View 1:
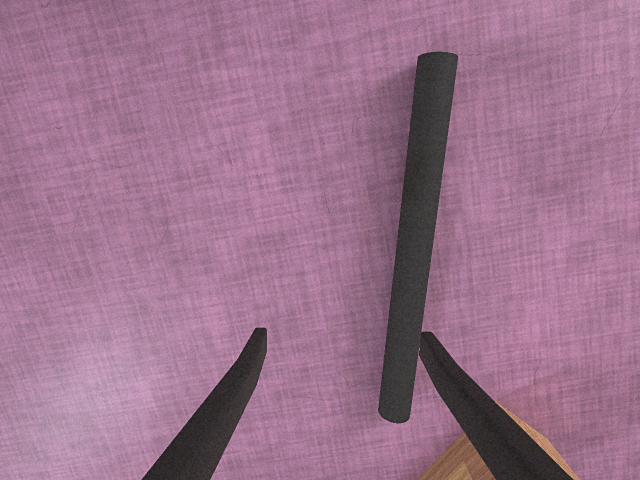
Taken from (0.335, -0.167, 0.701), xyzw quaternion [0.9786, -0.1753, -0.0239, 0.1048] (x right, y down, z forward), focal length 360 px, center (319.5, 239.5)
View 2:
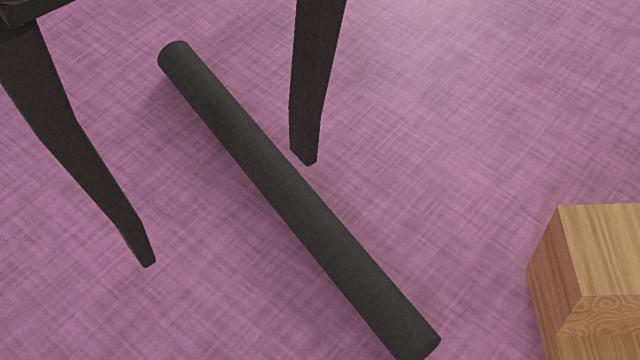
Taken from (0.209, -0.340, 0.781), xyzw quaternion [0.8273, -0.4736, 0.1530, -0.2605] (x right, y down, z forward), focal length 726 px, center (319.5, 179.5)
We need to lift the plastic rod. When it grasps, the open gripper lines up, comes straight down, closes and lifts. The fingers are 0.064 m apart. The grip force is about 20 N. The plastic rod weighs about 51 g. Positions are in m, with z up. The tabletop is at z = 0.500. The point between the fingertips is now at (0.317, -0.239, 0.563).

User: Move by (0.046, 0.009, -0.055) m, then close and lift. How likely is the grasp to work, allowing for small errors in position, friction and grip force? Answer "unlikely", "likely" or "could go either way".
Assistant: likely

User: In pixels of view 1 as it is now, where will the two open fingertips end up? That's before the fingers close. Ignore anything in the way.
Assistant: (353, 252) and (468, 255)

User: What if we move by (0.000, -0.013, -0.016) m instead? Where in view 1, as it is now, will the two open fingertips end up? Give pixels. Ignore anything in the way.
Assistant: (283, 348) and (419, 351)

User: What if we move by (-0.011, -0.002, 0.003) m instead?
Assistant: (242, 356) and (397, 360)
